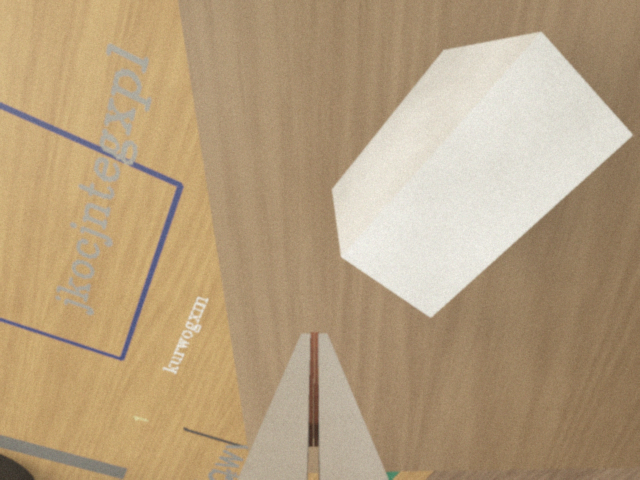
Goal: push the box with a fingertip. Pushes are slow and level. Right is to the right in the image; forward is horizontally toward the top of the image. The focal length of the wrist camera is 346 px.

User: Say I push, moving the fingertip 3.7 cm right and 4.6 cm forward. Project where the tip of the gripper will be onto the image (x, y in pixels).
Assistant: [418, 238]

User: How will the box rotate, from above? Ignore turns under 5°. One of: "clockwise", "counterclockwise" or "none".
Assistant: none
